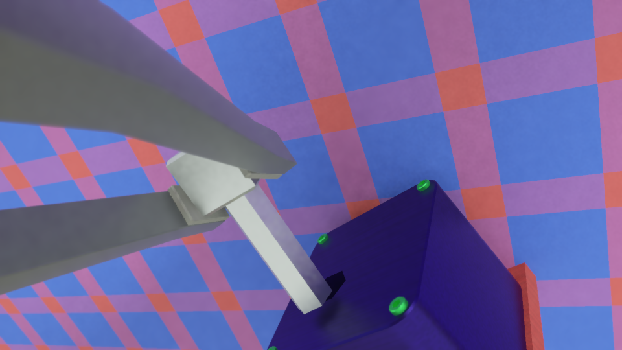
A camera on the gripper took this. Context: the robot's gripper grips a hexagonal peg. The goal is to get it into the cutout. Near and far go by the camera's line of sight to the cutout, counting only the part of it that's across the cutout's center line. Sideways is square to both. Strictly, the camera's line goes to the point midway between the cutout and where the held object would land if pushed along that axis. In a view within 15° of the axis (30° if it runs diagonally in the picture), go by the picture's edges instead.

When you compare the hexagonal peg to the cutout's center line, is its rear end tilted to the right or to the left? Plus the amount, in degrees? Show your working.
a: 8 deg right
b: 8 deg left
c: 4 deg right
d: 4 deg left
Leading end at (314, 299)
50 mm back along its center line: (228, 177)
If it were straight, that would be at (209, 190)
The difference has a component of 22.5 px to the right
At about 3.29 px/mm, that's 22.5 / 3.29 = 6.8 mm
Its rear end leans asin(6.8 / 50) = 8° that way, so its leading end points to the left
So: a
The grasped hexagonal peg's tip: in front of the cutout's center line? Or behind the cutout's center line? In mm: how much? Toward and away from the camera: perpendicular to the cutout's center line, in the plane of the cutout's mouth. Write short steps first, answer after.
Leading end at (314, 299), cutout at (329, 287)
Gap along the axis ≈ 3.5 mm
Pushed straight in, it lands at (321, 306)
Its miss has a component of 7.7 px toward the viewer
Scale that way ≈ 1.24 px/mm
Offset = 7.7 / 1.24 = 6.2 mm
So: in front, 6.2 mm
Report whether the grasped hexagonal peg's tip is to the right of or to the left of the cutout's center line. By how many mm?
left, 6.1 mm
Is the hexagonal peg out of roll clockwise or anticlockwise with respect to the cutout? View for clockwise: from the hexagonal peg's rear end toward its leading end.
anticlockwise
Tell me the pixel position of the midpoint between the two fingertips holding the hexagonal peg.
(243, 182)
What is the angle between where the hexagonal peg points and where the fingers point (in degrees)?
65 deg
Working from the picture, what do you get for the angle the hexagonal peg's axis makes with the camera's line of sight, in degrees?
64 deg
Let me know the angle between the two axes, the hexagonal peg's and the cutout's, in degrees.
8 deg
